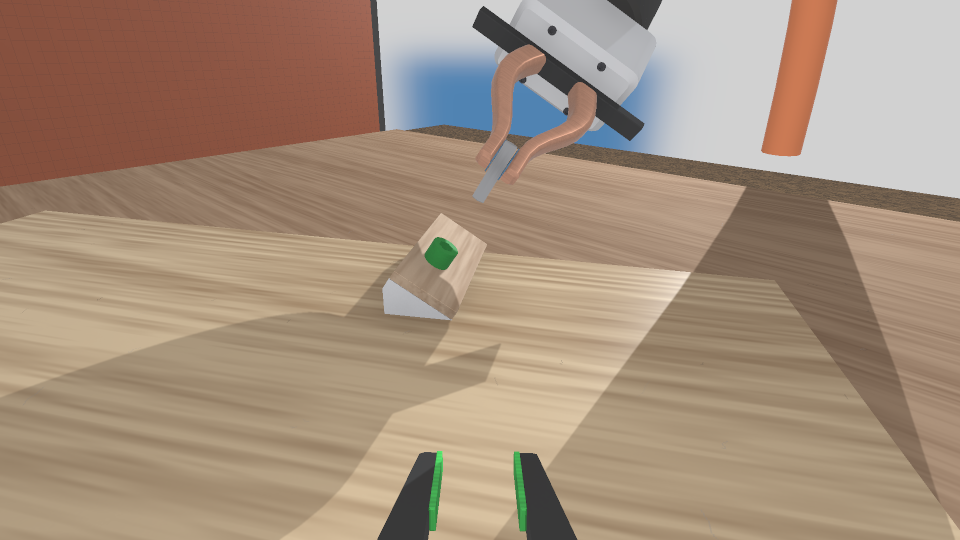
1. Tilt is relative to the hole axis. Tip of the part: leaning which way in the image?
Right
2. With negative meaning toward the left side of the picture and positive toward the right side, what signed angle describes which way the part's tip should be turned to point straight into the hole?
-3°
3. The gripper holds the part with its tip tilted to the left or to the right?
The tip is tilted to the right.
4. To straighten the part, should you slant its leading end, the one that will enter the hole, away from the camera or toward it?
away
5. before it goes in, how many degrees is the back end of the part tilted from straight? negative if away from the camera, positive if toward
-4°
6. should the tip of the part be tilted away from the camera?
yes
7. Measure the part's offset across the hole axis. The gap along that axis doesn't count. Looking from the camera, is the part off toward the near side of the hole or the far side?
Far side
